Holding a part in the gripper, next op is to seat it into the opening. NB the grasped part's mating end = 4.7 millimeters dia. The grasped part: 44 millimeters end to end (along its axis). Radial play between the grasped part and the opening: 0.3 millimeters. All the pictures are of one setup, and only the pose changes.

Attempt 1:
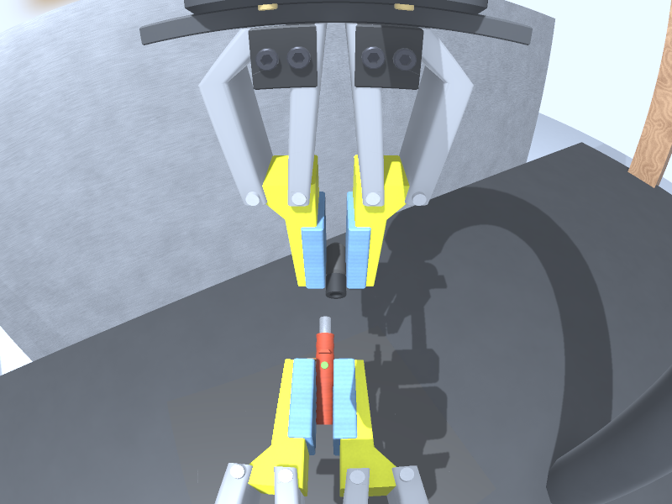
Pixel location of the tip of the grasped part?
x=325, y=318

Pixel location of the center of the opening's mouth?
x=336, y=295

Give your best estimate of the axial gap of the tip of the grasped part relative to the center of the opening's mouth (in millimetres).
9

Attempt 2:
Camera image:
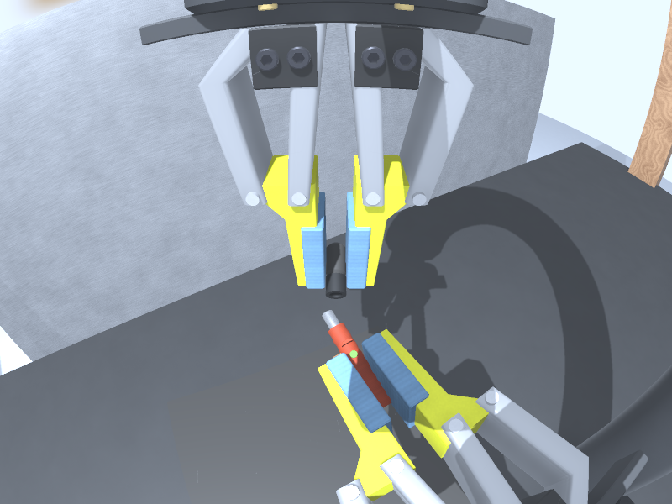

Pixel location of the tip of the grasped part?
x=326, y=312

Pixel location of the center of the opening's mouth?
x=336, y=295

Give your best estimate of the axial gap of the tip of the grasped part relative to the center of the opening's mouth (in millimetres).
8
